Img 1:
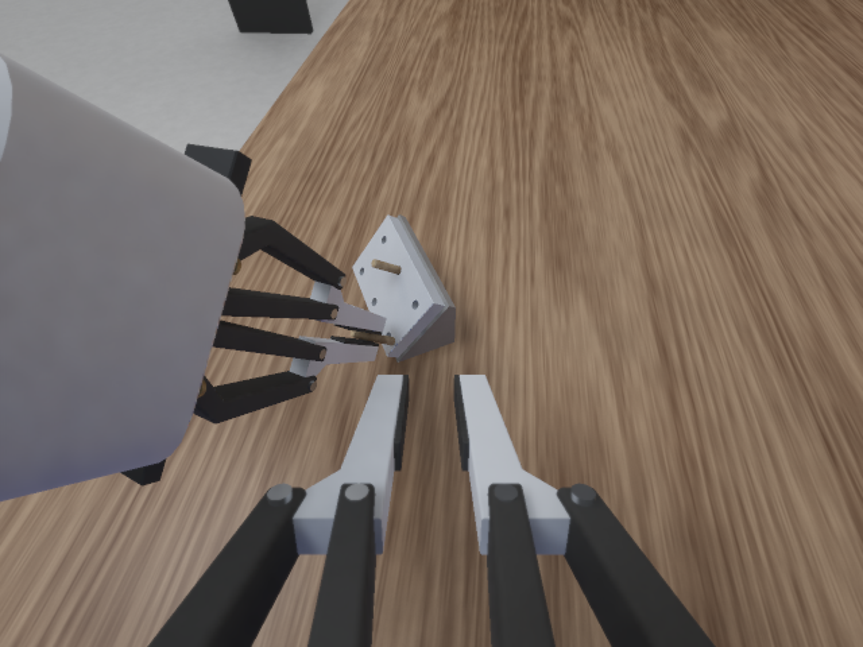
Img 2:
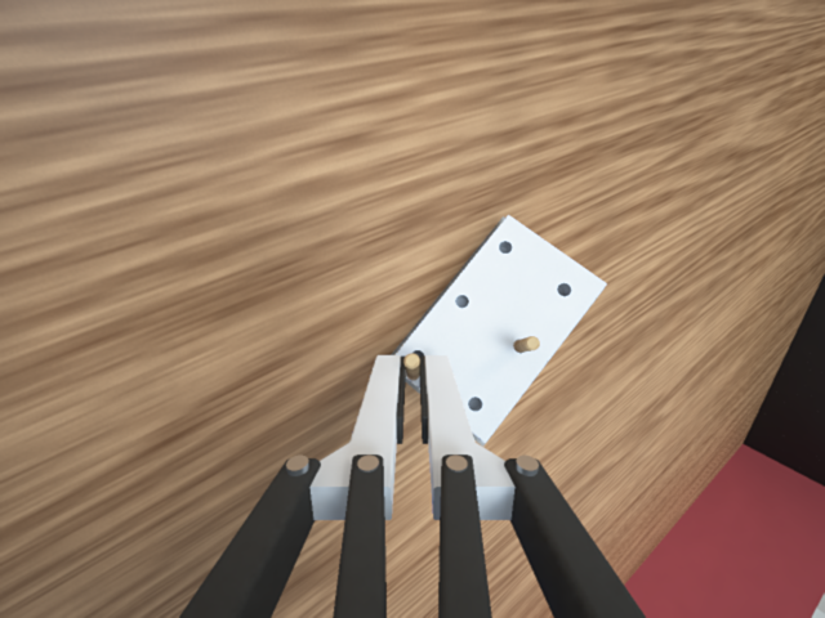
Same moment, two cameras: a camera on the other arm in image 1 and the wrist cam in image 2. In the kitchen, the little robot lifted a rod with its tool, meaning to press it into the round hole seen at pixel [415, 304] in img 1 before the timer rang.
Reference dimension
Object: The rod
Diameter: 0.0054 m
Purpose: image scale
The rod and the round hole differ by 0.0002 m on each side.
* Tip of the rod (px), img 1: [393, 341]
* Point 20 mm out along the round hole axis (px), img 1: [388, 299]
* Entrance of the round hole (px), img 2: [475, 404]
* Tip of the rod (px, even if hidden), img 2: [413, 374]
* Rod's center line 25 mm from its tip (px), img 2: [412, 362]
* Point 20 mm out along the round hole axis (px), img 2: [481, 410]
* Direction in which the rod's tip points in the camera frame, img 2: [0.02, 0.34, 0.94]
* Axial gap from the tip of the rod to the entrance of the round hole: 1 mm
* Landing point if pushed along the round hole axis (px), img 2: [413, 374]
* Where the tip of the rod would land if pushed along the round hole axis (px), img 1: [394, 341]

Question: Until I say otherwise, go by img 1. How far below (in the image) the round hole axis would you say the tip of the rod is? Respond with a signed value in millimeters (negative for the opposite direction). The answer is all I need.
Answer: 24

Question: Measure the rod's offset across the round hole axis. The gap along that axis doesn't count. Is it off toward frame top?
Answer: No

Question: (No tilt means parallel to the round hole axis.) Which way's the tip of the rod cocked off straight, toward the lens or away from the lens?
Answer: Toward

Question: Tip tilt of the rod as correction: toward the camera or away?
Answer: As correction, the tip should be tilted 11° away from the camera.

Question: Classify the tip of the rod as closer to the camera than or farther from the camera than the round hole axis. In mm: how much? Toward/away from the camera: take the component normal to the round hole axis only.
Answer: Farther, 14 mm

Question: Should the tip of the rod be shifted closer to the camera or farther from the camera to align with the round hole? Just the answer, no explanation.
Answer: Closer

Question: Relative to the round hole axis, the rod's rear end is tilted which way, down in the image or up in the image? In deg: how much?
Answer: Up, 4°

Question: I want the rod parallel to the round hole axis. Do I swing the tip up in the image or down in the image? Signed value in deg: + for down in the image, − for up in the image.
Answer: -4

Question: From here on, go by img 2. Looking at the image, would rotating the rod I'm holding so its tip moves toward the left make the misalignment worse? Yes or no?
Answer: Yes

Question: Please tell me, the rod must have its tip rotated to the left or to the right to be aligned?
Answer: To the right.
